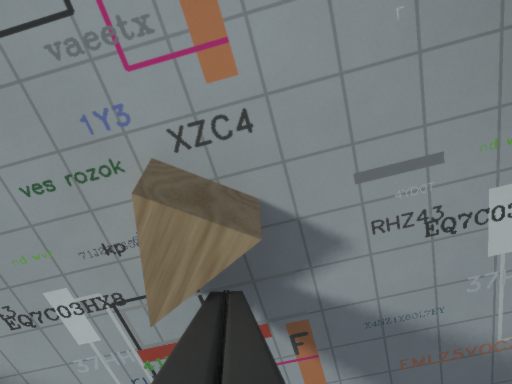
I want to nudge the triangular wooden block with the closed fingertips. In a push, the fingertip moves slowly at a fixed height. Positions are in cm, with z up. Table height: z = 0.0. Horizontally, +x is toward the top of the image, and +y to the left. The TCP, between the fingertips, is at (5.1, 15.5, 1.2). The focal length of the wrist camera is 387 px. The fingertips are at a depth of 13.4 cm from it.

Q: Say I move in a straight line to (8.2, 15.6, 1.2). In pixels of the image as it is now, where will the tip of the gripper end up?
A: (219, 234)

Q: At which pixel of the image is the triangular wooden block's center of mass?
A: (186, 235)

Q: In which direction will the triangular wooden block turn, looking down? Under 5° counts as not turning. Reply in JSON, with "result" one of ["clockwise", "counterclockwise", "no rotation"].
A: {"result": "counterclockwise"}

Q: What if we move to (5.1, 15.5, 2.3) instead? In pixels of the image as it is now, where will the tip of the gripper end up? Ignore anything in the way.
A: (225, 334)
